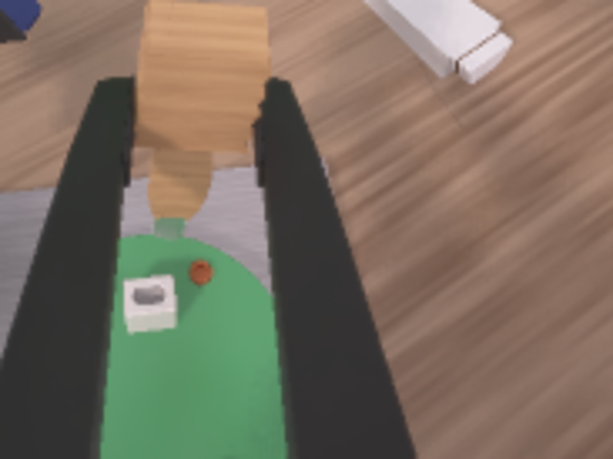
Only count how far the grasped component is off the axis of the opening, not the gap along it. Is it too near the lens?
No
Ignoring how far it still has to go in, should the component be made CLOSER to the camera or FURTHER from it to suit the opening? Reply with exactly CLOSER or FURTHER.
CLOSER
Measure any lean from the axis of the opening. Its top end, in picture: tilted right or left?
right
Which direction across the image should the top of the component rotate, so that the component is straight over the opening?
Left
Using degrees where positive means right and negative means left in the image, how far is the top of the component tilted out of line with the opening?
6.6°
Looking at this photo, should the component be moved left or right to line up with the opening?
It should be moved left.
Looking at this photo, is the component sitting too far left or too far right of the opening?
It's sitting too far right.
